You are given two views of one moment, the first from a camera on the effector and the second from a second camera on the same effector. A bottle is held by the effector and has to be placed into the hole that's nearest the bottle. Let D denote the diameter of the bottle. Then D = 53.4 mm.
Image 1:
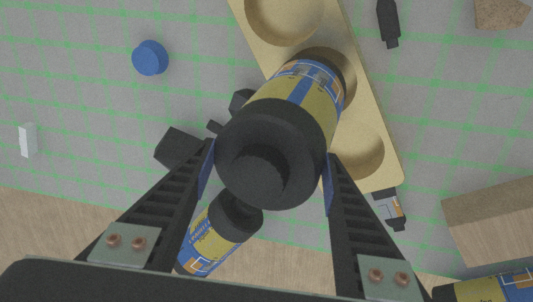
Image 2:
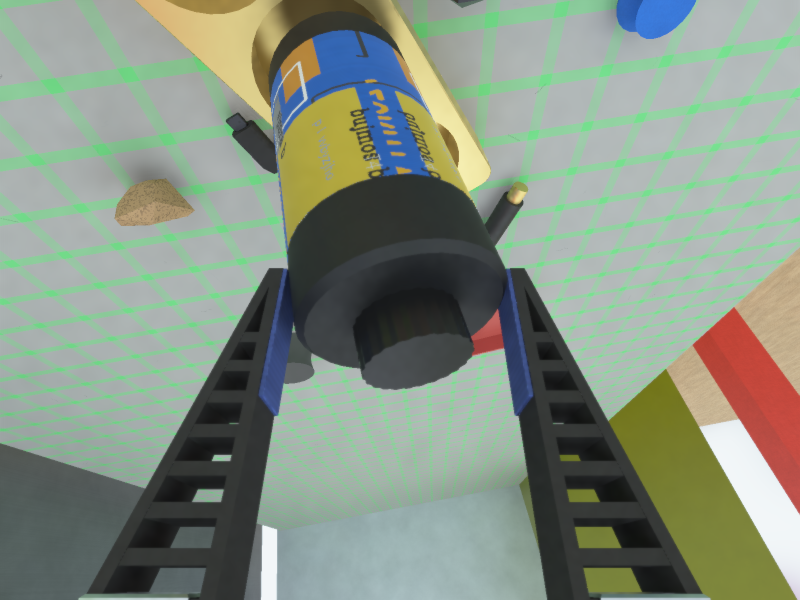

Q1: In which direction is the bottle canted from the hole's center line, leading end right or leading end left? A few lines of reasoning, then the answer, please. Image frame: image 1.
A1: Leading end at [309, 90]
50 mm back along its center line: [293, 117]
If it were straight, that would be at [298, 118]
The difference has a component of 5.5 px left
At about 1.64 px/mm, that's 5.5 / 1.64 = 3.4 mm
Its tail end leans asin(3.4 / 50) = 4° that way, so its leading end points right
Final answer: Right

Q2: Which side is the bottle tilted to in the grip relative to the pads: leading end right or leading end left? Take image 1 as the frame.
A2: Right

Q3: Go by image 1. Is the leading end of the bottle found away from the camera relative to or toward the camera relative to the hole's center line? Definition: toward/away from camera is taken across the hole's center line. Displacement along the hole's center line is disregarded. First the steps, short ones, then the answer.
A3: Image 1: leading end at [309, 90], hole at [318, 84]
Image 2: leading end at [339, 86], hole at [325, 72]
Let g be the gap along the axis, d the offset away from image 1's camera, and s the offset to the right in image 1
s ≈ -4.7 mm
In image 1 it looks 5.6 mm out along the axis: 0.34 g + 0.94 d + 0.02 s = 5.6
In image 2 it looks 5.1 mm out along the axis: 0.45 g - 0.88 d - 0.12 s = 5.1
Solving: g = 12.8 mm, d = 1.4 mm
Final answer: Away

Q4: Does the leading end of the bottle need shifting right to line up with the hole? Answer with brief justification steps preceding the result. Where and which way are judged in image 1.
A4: Leading end at [309, 90], hole at [318, 84]
Gap along the axis ≈ 12.9 mm
Pushed straight in, it lands at [311, 84]
Its miss has a component of 6.2 px left
Scale that way ≈ 1.32 px/mm
Offset = 6.2 / 1.32 = 4.7 mm
Final answer: Yes

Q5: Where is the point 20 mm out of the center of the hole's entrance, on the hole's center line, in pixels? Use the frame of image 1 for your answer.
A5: [315, 93]

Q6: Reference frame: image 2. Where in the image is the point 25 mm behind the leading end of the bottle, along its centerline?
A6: [349, 122]

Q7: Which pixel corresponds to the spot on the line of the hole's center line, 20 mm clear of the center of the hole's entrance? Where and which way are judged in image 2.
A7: [328, 98]

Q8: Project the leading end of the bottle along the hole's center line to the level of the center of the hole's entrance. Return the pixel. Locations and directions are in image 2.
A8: [336, 69]
